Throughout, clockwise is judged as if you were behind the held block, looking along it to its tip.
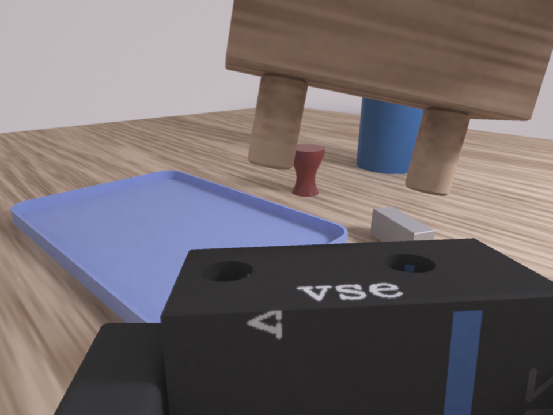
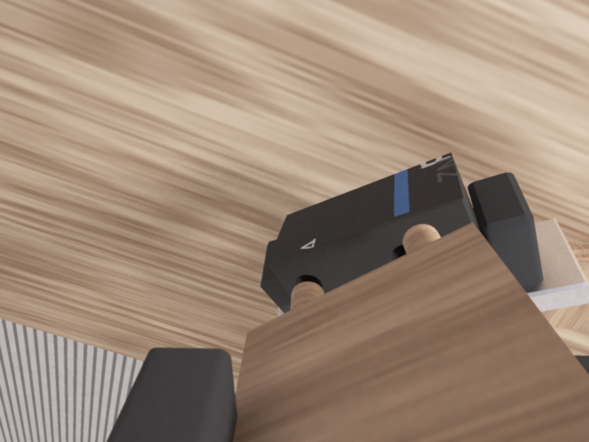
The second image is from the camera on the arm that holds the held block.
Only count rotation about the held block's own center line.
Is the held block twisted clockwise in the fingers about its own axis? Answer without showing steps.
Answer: no
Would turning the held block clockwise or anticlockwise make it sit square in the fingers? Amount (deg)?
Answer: clockwise, 32 degrees
